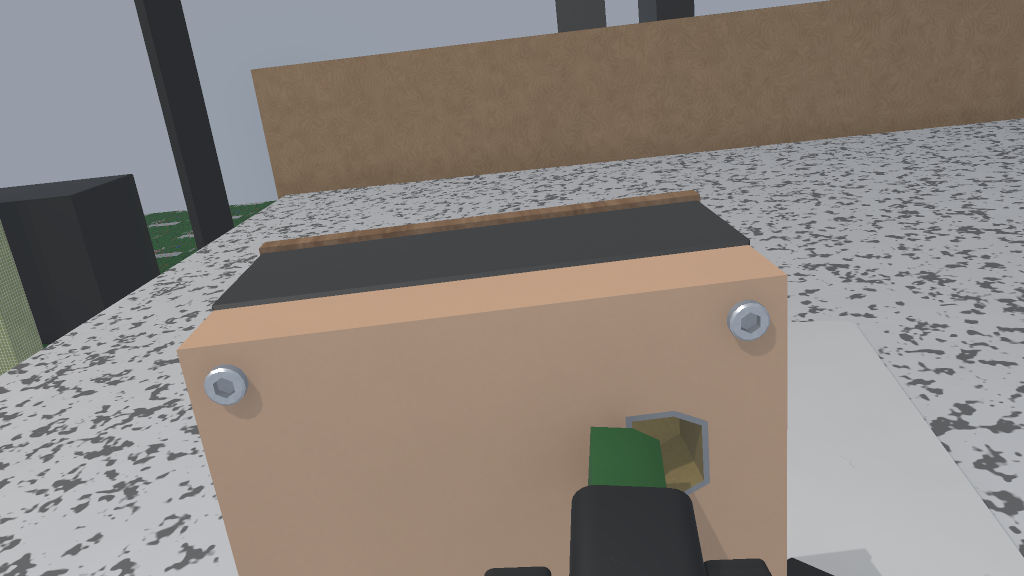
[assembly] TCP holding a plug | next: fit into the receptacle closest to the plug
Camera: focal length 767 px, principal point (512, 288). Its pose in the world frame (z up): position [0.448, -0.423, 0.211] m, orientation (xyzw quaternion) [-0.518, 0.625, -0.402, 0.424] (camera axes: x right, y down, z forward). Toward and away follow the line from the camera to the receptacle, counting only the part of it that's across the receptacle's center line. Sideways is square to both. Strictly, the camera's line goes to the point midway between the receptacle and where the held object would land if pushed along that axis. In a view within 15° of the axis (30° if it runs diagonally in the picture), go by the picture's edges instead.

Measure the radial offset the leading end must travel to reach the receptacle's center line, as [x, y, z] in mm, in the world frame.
[-0.4, -6.9, -1.6]
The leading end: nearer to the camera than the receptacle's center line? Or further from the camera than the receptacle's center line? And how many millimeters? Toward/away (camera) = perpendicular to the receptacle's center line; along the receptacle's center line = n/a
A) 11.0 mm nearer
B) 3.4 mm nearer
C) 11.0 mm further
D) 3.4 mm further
B
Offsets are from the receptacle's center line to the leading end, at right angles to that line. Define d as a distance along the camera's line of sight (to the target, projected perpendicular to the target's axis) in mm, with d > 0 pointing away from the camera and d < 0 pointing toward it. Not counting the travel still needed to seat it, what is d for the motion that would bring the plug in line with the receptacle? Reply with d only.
3.4
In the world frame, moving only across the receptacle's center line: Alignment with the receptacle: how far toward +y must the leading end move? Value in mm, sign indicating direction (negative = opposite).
-6.9
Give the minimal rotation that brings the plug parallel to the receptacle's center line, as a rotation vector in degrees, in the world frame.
[0, 8, 8]
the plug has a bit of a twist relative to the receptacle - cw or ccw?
cw
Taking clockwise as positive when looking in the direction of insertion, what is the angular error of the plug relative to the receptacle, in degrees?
6°
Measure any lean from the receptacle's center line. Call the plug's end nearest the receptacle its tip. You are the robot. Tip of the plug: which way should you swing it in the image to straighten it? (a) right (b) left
b
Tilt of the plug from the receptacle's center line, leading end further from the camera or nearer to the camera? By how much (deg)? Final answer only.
6° nearer
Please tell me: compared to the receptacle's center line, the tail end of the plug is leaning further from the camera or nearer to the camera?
further
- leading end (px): (622, 462)
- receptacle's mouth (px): (668, 457)
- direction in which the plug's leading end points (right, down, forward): [0.08, -0.46, 0.88]
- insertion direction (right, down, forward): [-0.04, -0.31, 0.95]
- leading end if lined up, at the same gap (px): (673, 466)
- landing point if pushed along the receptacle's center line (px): (619, 453)
